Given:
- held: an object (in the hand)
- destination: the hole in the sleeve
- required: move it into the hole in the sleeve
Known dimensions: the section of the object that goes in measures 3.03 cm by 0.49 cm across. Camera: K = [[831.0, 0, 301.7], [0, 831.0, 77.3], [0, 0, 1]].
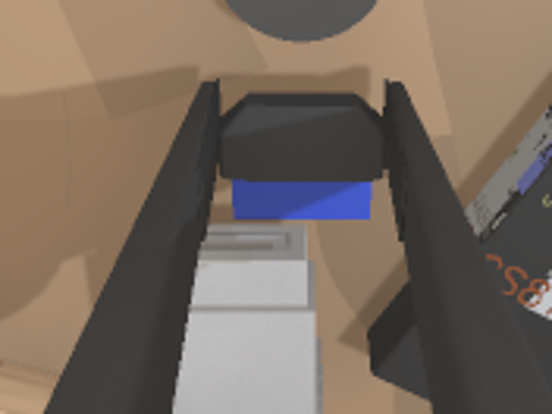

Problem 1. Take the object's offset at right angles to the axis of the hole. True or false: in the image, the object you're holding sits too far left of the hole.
False
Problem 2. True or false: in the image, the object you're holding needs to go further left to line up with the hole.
True
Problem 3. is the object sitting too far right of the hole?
yes
